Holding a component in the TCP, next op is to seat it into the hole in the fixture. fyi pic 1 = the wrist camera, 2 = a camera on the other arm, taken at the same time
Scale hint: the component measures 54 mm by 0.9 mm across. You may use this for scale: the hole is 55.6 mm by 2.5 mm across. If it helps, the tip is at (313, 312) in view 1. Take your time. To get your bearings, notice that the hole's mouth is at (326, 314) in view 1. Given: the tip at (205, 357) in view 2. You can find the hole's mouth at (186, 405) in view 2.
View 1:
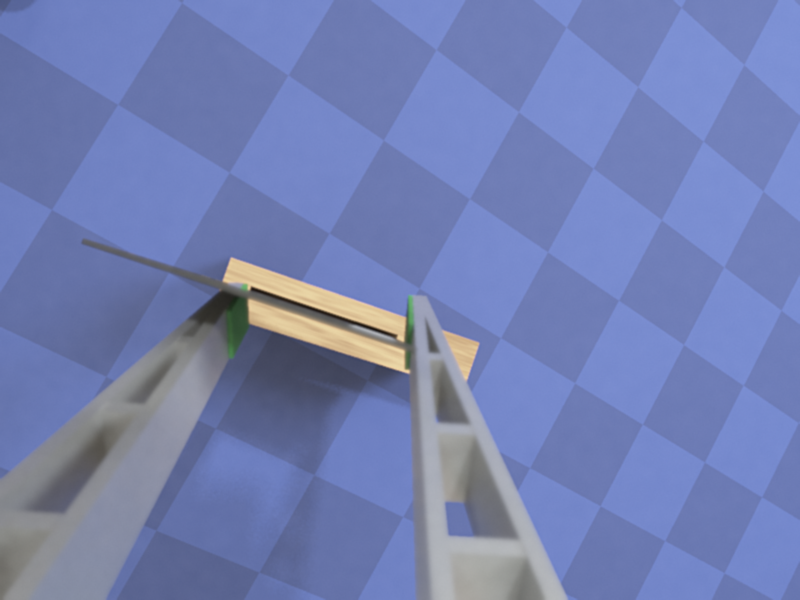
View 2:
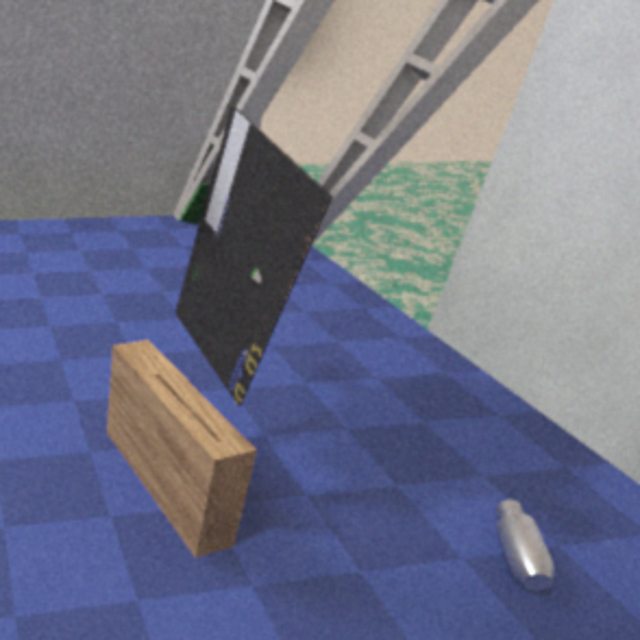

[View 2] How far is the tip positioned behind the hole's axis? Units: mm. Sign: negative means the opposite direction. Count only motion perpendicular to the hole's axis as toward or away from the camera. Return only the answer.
-7.7

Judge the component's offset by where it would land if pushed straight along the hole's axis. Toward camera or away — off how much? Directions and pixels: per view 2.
7.7 mm toward the camera.

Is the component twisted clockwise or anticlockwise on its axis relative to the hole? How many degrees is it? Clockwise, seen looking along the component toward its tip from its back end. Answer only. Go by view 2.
0°

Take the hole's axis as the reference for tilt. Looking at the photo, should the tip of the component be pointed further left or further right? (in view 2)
It should be pointed further right.

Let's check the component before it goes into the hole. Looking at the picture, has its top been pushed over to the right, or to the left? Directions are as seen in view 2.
Right

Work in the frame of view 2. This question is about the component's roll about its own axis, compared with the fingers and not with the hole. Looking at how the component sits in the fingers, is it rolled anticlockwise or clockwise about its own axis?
Clockwise

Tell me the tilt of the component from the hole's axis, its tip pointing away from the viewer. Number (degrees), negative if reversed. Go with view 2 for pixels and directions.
+14

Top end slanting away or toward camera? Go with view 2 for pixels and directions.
toward
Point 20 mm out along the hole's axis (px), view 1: (335, 320)
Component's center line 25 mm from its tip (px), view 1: (302, 310)
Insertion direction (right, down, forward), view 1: [-0.27, -0.07, 0.96]
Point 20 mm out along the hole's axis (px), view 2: (192, 365)
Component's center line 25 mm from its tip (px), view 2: (222, 308)
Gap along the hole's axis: 28.7 mm
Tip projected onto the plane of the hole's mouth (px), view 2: (195, 416)
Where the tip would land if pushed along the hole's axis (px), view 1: (302, 305)

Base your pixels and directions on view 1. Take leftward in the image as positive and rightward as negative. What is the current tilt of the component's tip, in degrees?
-14°

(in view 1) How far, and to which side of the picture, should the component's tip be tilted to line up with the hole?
14° to the left
